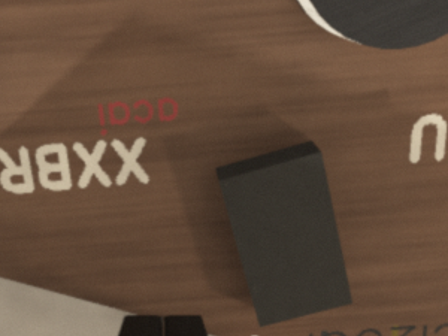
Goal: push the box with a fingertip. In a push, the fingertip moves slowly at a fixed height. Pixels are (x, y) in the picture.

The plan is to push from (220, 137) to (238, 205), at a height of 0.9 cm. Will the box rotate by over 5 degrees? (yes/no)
yes
